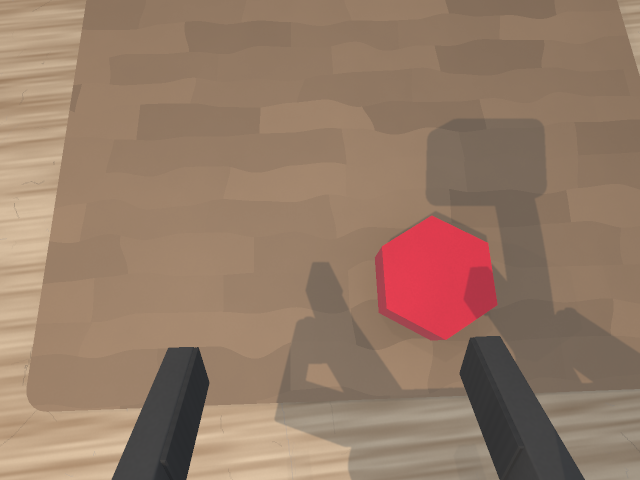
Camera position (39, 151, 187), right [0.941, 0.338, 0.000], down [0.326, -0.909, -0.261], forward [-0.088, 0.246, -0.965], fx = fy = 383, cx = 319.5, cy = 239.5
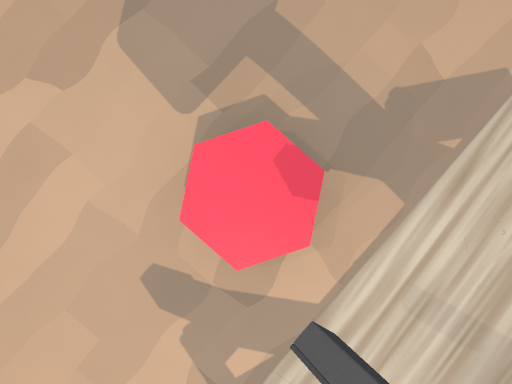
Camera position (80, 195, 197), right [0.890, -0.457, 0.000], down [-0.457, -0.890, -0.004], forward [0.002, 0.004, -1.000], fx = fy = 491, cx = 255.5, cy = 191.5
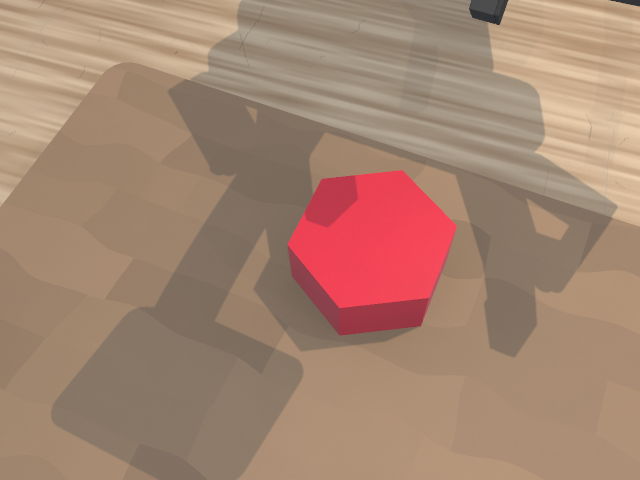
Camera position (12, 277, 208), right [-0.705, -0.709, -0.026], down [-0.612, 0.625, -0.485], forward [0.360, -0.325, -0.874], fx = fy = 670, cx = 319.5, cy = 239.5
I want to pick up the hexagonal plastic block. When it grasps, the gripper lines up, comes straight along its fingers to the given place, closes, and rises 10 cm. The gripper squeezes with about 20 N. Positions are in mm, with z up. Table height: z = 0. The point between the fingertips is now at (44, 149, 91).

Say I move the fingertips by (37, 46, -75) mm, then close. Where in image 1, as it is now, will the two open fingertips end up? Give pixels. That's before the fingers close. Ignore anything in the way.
(370, 284) and (507, 279)

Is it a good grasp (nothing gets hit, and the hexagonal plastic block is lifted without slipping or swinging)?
Yes.
